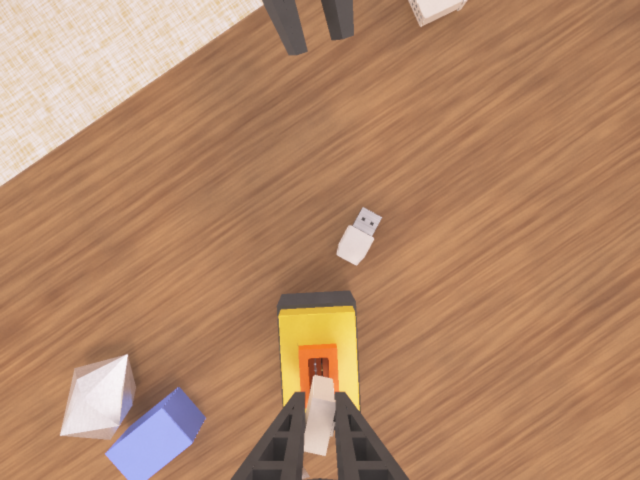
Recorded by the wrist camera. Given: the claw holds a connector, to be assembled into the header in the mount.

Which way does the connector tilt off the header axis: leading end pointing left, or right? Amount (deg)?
Right, 1.0°

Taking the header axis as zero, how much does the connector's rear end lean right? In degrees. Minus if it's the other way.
-1.0

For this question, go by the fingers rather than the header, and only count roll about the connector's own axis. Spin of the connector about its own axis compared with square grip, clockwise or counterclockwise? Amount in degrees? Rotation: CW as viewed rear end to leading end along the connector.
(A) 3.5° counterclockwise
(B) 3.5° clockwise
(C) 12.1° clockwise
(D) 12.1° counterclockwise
C

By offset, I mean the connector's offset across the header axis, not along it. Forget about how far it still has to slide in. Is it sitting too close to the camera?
No

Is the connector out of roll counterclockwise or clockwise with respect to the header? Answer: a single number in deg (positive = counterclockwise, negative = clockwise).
-14.9

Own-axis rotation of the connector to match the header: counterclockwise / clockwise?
Counterclockwise

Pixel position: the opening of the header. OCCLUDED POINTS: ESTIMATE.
(319, 378)

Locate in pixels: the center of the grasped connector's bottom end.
(319, 397)

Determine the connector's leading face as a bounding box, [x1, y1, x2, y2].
[304, 374, 333, 420]

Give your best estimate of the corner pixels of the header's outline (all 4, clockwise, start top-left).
(307, 358), (328, 357), (330, 398), (309, 399)

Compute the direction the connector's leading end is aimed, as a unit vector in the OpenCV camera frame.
[0.00, 0.00, 1.00]

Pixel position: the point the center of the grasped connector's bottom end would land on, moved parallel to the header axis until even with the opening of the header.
(318, 389)

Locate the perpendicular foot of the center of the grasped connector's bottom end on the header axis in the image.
(319, 385)
